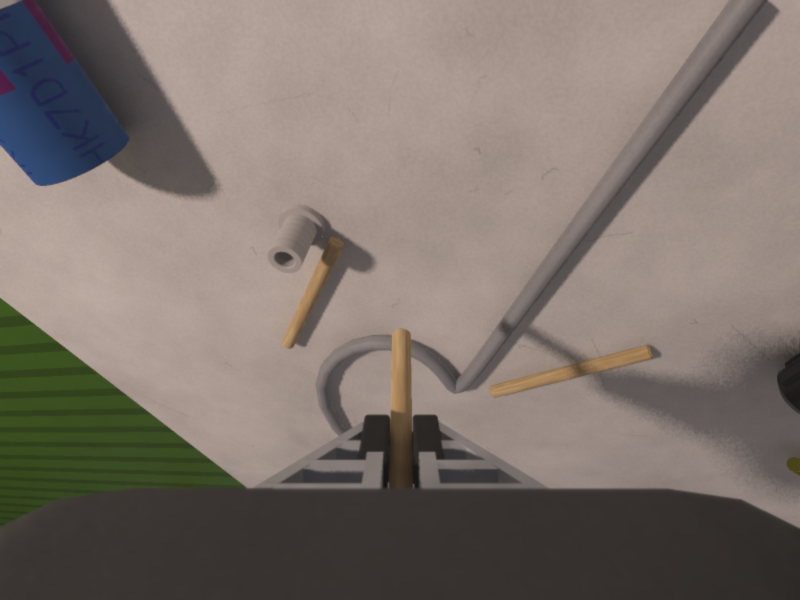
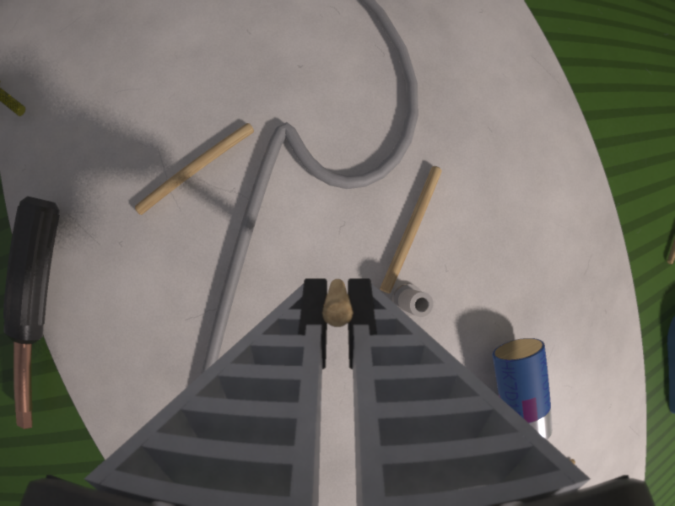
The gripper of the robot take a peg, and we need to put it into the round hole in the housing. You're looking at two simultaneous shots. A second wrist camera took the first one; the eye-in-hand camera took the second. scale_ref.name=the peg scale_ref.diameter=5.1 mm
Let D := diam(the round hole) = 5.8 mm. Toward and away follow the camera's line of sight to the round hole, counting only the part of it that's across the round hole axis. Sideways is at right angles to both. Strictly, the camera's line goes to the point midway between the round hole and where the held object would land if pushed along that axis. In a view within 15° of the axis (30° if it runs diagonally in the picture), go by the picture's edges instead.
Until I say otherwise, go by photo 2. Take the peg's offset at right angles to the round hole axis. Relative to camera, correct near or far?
Far
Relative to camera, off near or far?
Near
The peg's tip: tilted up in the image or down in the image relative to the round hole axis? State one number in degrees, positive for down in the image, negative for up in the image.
-3
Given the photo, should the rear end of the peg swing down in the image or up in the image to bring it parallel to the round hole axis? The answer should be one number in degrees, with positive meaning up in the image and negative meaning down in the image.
3
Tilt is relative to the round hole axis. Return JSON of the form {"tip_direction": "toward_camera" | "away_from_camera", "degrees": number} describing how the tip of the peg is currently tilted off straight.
{"tip_direction": "away_from_camera", "degrees": 8}
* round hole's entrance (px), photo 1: (284, 260)
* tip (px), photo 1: (401, 332)
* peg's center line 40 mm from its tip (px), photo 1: (400, 476)
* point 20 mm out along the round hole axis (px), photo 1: (259, 310)
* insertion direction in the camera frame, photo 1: [0.15, -0.71, 0.69]
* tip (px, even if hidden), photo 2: (337, 286)
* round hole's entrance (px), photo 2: (421, 304)
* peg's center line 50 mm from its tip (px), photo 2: (337, 305)
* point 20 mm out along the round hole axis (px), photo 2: (442, 311)
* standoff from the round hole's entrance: 14.1 mm
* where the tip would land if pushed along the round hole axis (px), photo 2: (331, 283)
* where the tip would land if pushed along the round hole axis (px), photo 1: (408, 296)
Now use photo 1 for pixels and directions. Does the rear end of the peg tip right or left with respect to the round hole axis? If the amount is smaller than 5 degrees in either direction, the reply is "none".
right
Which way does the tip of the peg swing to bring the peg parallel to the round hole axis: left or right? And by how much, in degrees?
right, 8 degrees
